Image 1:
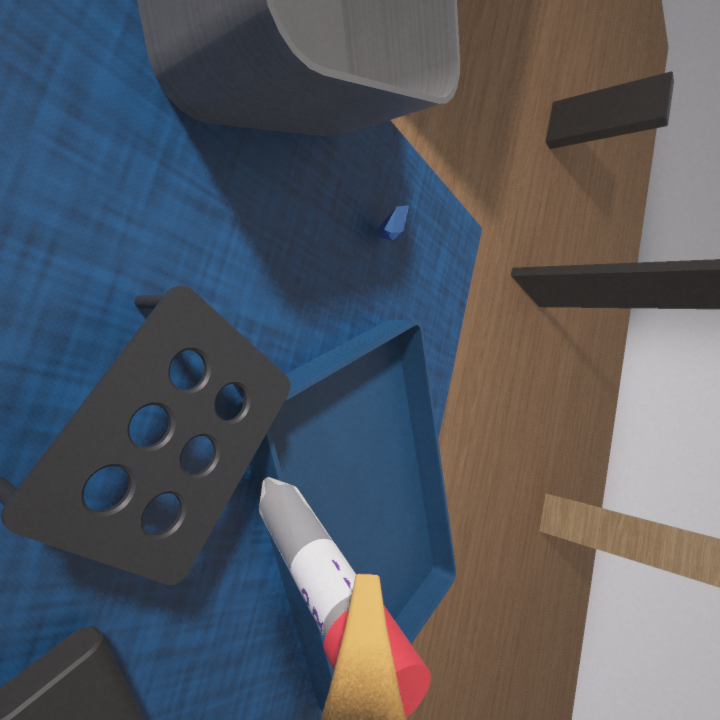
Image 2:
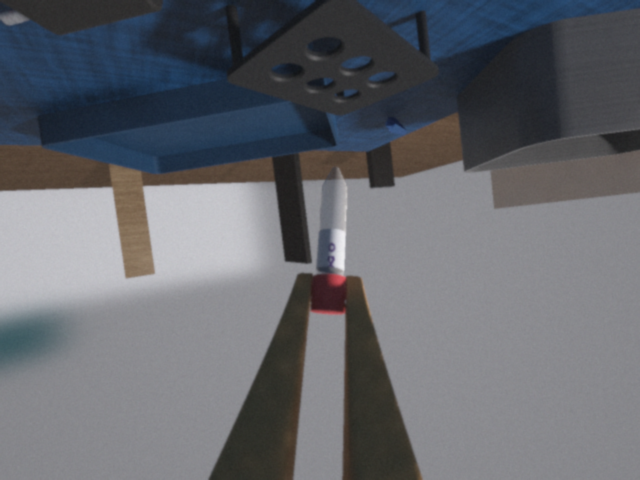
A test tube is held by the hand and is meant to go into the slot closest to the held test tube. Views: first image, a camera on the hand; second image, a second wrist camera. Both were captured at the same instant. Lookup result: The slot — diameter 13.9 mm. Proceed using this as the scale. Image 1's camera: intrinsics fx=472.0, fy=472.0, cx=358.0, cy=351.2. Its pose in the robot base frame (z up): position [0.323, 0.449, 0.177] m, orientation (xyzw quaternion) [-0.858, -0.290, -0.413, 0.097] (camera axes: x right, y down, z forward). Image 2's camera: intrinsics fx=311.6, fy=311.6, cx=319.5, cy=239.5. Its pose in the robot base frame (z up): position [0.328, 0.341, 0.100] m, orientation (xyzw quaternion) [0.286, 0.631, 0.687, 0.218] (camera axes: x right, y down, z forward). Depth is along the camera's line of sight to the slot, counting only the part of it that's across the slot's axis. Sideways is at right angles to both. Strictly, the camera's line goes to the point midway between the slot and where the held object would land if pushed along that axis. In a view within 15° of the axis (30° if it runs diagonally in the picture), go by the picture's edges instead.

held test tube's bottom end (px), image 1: (267, 481)
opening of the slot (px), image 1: (200, 456)
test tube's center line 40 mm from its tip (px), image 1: (326, 579)
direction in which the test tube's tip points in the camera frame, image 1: [-0.48, -0.32, 0.82]
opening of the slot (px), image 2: (320, 85)
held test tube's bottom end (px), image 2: (335, 168)
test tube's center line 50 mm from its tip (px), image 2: (329, 268)
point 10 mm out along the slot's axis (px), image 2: (322, 106)
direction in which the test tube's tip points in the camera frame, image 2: [0.07, -0.94, 0.33]
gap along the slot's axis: 0.0413 m
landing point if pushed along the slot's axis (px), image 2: (325, 82)
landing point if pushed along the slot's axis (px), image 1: (191, 452)
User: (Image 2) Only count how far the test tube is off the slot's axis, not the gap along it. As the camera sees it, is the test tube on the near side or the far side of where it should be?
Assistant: the near side
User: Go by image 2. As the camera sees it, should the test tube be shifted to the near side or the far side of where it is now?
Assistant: the far side
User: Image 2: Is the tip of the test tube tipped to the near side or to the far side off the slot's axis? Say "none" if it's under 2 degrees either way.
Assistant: far side
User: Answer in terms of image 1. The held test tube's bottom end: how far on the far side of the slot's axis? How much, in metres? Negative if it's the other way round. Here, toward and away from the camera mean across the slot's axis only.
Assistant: -0.0042
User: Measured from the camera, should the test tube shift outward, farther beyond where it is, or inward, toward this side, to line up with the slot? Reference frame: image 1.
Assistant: Outward
